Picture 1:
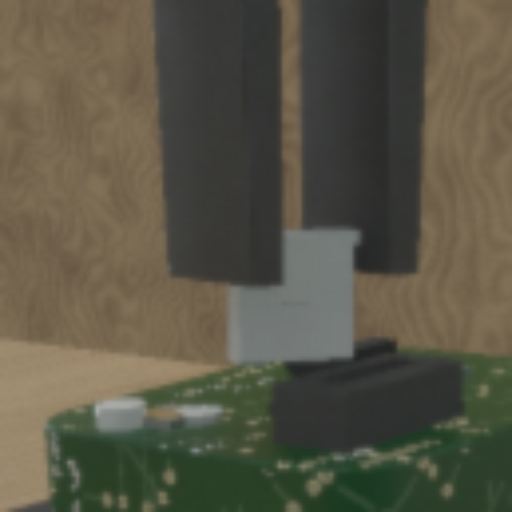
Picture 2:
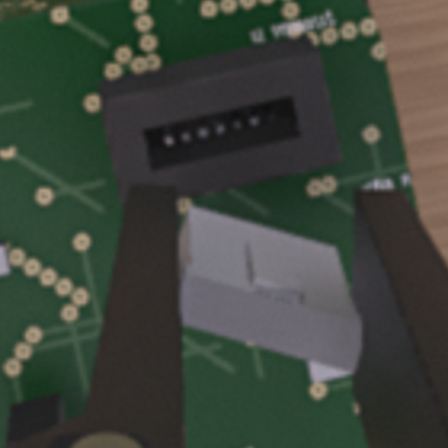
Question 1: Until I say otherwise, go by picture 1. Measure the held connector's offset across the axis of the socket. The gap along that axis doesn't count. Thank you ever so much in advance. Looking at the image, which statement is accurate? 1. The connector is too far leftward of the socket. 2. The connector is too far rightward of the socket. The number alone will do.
1
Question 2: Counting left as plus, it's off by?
10.5 mm
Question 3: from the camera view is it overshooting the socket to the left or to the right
to the left
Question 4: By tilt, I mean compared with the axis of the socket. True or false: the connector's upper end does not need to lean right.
true
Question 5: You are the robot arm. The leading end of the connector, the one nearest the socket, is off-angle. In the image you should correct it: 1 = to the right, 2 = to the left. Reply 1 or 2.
1
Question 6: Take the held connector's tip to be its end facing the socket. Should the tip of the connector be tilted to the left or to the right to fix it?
The tip should be tilted to the right.
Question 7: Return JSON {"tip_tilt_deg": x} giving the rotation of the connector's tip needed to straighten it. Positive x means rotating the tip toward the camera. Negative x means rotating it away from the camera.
{"tip_tilt_deg": -2}
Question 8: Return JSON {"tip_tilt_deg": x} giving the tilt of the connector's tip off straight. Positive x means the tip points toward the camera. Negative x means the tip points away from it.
{"tip_tilt_deg": 2}
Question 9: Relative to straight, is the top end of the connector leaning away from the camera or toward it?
It leans 2 degrees away from the camera.
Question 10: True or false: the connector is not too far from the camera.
False
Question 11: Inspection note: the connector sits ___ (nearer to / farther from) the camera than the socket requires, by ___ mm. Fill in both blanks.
Farther from, 7.5 mm
